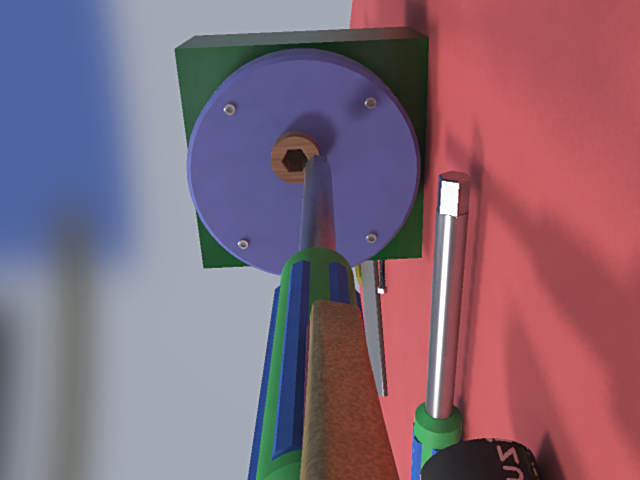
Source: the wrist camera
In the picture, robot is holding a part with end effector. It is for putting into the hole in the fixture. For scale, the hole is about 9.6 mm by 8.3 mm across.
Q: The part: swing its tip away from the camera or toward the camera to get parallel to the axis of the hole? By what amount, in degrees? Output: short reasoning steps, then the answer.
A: If it were straight, the part would be seen about 18° from end-on
It's seen about 17° from end-on
Its rear end leans 18 - 17 = 1° toward the camera, so its tip points away from the camera
Answer: Toward, 1°

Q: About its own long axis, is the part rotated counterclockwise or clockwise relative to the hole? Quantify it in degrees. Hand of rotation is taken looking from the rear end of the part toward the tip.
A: Clockwise, 13°

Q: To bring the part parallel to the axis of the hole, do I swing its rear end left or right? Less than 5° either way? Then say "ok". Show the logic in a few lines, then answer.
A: Tip at (318, 165)
50 mm back along its center line: (317, 219)
If it were straight, that would be at (323, 221)
The difference has a component of 5.5 px left
At about 3.7 px/mm, that's 5.5 / 3.7 = 1.5 mm
Its rear end leans asin(1.5 / 50) = 2° that way, so its tip points right
Answer: ok

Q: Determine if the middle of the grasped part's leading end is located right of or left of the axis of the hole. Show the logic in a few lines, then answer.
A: Tip at (318, 165), hole at (295, 160)
Gap along the axis ≈ 10.0 mm
Pushed straight in, it lands at (317, 157)
Its miss has a component of 22.1 px right
Scale that way ≈ 2.76 px/mm
Offset = 22.1 / 2.76 = 8.0 mm
Answer: Right

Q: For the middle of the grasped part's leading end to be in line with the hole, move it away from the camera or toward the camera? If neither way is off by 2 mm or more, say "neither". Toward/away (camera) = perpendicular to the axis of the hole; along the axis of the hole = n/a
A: neither

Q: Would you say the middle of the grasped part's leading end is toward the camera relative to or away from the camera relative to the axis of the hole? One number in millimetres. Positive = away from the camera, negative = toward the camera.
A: -0.9

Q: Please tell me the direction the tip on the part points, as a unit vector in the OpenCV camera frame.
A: [0.00, -0.39, 0.92]

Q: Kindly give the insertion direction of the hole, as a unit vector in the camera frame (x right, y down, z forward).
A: [-0.03, -0.40, 0.91]
